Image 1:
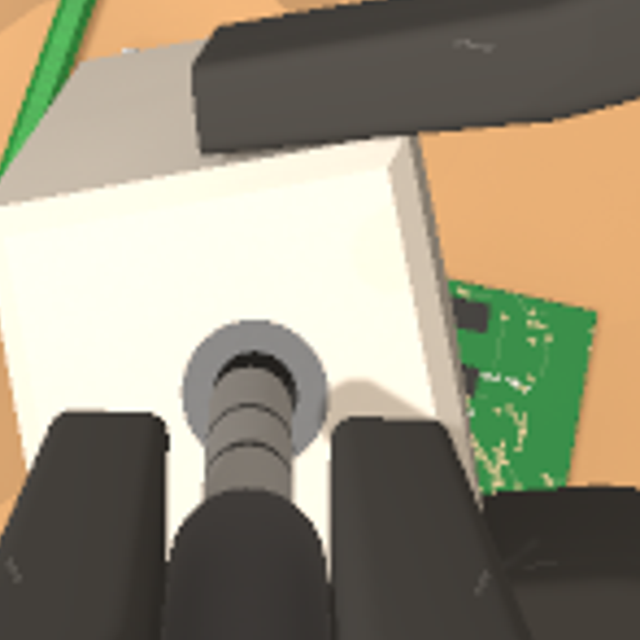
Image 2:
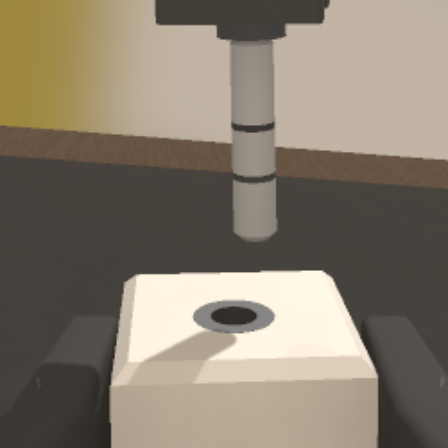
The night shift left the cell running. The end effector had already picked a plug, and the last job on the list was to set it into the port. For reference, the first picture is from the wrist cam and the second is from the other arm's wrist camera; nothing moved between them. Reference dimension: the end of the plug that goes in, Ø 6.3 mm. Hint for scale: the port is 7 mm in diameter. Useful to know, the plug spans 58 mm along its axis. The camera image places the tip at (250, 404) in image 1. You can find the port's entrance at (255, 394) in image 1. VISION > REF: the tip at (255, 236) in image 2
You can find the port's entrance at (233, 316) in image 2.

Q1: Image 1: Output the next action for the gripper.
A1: Tilt the plug's rear end 3° left, pivoting on its tip. Move the plug 3.2 mm away from the camera. Then guide it straight in.
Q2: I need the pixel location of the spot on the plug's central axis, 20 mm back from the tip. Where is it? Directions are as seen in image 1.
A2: (248, 505)
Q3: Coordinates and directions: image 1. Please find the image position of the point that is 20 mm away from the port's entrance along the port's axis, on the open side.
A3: (243, 481)
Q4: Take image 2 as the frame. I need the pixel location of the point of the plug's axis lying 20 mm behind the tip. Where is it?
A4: (252, 103)
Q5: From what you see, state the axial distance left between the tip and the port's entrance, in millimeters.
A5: 12.3
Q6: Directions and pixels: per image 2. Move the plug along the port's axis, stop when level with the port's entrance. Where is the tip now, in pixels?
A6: (254, 317)
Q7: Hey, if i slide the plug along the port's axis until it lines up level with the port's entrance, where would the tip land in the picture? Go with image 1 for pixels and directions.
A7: (257, 355)
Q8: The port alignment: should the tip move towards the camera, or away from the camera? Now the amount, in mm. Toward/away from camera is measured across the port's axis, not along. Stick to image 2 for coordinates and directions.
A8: 0.5 mm away
